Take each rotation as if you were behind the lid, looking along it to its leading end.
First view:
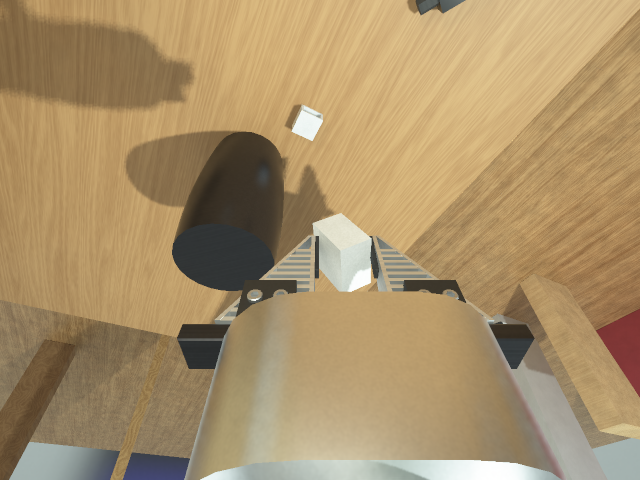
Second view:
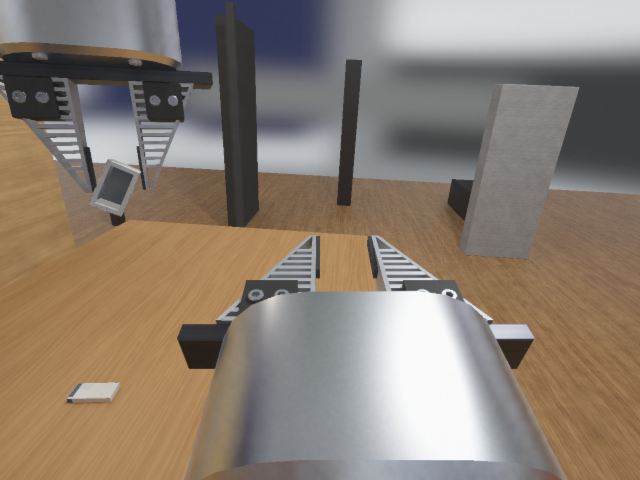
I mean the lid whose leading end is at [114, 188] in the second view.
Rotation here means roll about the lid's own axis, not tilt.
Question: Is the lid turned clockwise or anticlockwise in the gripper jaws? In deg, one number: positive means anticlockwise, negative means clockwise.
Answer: 28.3
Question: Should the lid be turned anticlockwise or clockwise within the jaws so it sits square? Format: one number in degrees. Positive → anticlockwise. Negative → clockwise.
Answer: -28.3
